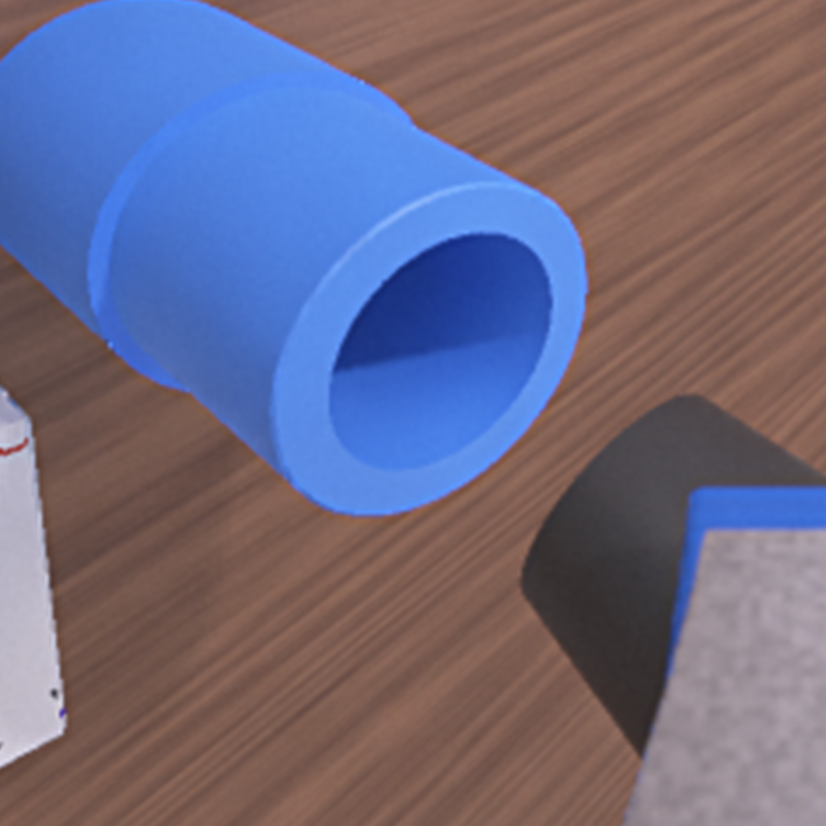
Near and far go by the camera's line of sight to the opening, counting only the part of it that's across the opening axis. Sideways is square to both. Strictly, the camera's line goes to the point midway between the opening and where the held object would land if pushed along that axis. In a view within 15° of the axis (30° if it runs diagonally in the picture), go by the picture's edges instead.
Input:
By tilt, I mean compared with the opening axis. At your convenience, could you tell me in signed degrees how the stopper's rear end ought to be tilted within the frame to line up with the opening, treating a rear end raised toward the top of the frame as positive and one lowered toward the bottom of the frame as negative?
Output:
+7°
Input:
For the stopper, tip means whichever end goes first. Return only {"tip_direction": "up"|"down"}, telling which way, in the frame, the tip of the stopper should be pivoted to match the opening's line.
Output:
{"tip_direction": "down"}
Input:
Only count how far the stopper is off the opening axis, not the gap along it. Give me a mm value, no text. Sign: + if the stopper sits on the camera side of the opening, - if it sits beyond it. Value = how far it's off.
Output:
1
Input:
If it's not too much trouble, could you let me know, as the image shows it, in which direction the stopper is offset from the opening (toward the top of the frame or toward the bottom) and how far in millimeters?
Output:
Toward the bottom of the frame, 2 mm
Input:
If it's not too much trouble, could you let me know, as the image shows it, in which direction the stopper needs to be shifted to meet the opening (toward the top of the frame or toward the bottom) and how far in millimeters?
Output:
Toward the top of the frame, 2 mm
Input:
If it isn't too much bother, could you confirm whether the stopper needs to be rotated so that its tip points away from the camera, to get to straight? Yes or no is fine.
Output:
Yes
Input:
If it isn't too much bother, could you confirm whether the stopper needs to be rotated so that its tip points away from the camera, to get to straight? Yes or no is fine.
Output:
Yes
